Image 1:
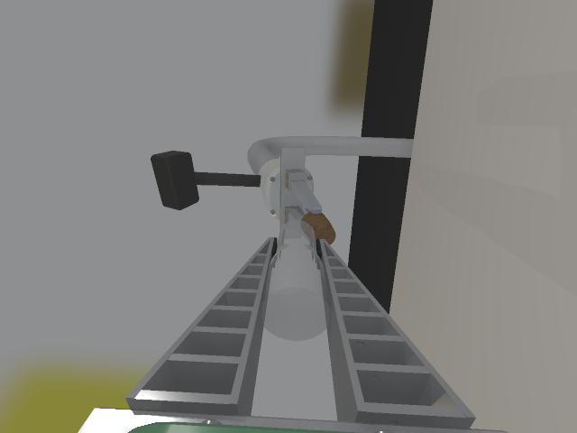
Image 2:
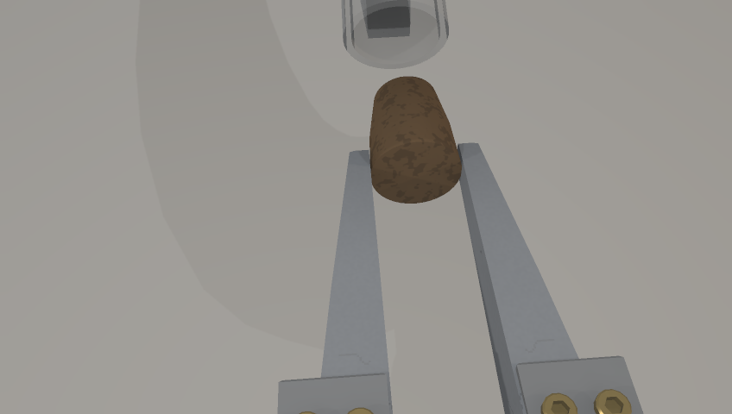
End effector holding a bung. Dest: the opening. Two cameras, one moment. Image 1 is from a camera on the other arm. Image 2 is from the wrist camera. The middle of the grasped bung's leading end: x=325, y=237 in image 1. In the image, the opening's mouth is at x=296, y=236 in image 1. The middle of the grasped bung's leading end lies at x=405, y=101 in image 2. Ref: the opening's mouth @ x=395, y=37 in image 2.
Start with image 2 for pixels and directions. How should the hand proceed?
Tilt the bung's tail end 2.3° left and 15.9° away from the camera, pivoting on its leading end. Shift the bung 0.8 mm left and 18.8 mm toward the camera. Then guide it straight in.
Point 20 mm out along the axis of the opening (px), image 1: x=297, y=222
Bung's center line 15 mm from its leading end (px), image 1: x=317, y=227
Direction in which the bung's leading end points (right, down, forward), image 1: [0.23, 0.39, -0.89]
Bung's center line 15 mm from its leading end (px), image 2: x=411, y=145
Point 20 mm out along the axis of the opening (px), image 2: x=402, y=117
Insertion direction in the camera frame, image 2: [-0.05, -0.92, 0.39]
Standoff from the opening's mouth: 4.3 mm
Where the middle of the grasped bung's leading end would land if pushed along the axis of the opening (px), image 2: x=403, y=86
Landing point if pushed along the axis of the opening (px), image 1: x=325, y=240
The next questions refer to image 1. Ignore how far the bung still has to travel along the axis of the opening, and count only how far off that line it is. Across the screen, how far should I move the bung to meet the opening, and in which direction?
18.2 mm to the left
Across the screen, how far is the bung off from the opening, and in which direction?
18.2 mm to the right
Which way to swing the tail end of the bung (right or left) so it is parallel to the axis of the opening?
Right
